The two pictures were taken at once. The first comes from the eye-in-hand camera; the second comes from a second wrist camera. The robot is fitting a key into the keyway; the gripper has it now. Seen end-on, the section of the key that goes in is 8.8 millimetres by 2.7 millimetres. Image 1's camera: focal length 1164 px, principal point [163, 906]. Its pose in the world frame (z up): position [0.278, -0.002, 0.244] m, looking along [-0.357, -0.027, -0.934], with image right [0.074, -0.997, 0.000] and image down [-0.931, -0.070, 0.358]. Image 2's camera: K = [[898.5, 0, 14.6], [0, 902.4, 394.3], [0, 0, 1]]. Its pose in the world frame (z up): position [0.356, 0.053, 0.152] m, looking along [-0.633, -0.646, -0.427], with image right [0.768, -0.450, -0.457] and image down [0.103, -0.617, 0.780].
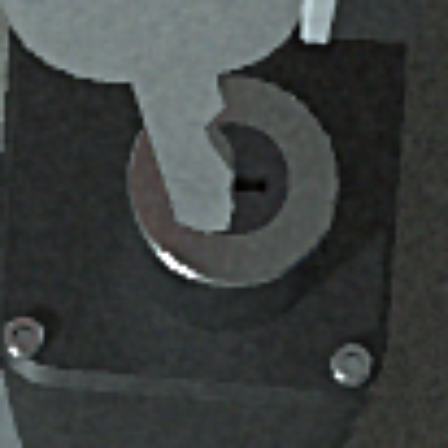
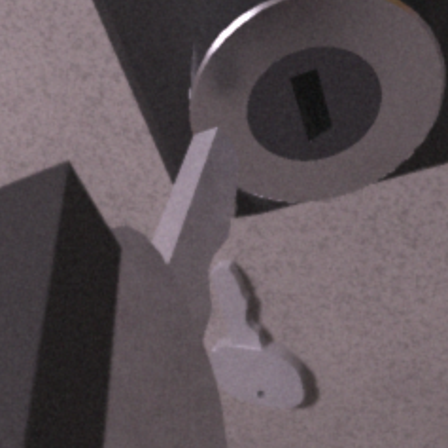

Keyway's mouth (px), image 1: [233, 179]
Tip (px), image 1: [216, 220]
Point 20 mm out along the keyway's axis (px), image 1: [248, 70]
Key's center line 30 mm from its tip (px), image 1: [176, 69]
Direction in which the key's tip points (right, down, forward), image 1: [0.18, -0.07, 0.98]
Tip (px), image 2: [223, 154]
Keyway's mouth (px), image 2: [312, 106]
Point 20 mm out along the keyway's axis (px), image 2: [323, 219]
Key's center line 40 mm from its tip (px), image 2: [149, 376]
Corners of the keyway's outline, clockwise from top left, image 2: [289, 77], [317, 68], [335, 134], [308, 142]
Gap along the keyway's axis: 7.1 mm
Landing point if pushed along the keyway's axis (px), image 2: [224, 118]
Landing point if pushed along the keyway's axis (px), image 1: [212, 251]
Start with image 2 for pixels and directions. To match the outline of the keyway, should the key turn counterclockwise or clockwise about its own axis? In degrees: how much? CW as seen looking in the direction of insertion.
Clockwise, 3.1°
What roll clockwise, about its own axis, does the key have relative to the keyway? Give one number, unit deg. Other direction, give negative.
-3.1
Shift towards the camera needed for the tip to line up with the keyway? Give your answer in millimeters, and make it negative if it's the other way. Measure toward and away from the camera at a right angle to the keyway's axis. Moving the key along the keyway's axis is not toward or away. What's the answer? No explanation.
0.1
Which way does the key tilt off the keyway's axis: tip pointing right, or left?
Right
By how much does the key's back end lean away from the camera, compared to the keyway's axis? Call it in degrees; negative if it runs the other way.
-10.1
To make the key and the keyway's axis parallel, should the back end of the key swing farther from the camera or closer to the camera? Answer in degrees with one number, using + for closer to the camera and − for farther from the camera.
-10.1
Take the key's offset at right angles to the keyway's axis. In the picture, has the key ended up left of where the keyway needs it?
Yes
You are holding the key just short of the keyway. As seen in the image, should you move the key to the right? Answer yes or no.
Yes
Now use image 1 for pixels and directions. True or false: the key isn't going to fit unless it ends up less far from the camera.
False
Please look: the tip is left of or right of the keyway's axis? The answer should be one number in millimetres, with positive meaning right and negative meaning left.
-1.6
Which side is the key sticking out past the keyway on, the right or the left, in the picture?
left
